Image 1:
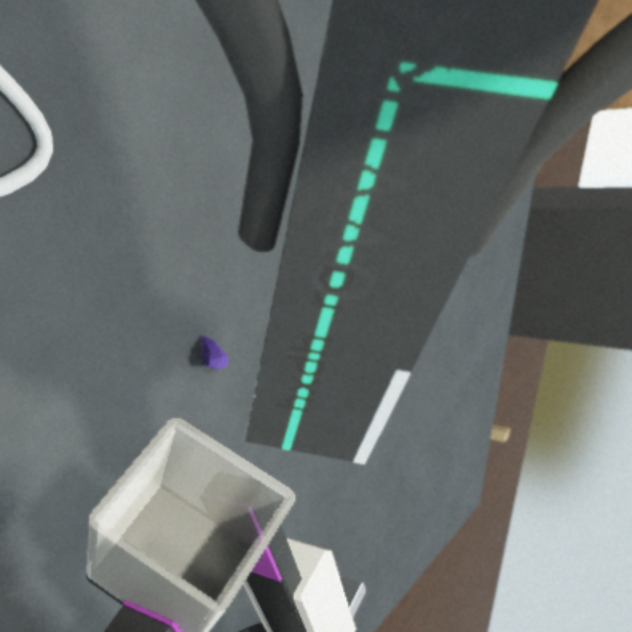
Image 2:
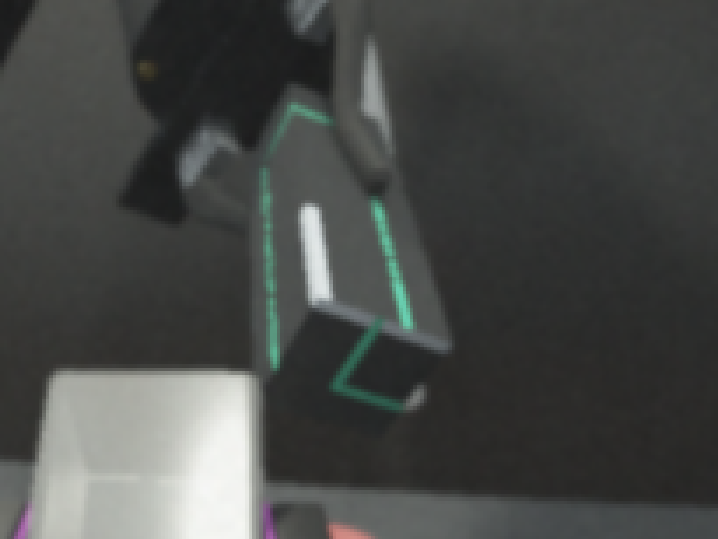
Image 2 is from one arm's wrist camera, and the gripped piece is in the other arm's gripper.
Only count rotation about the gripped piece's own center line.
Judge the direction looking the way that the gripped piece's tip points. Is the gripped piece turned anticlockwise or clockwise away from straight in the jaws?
clockwise
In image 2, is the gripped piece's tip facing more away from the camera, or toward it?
toward
